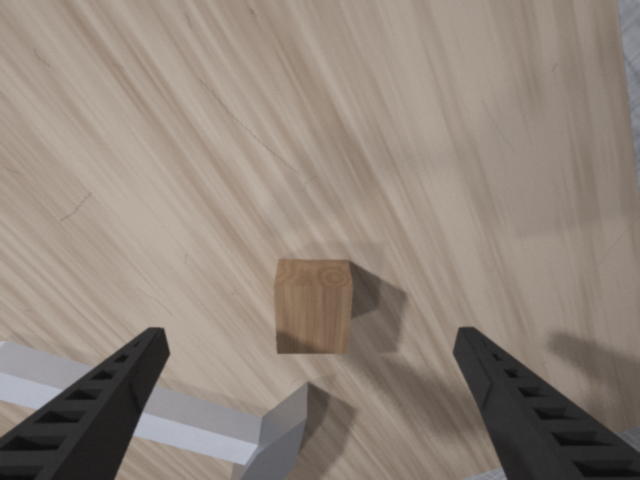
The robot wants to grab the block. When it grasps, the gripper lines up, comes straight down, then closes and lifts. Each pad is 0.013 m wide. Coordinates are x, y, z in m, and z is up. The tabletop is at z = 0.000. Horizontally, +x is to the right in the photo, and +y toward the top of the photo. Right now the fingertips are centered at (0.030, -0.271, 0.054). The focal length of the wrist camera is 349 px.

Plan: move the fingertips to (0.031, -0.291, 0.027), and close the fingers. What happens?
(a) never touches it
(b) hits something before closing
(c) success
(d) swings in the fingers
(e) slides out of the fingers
a

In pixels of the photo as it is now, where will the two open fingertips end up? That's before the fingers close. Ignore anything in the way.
(199, 332) and (429, 331)

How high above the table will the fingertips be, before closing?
0.027 m
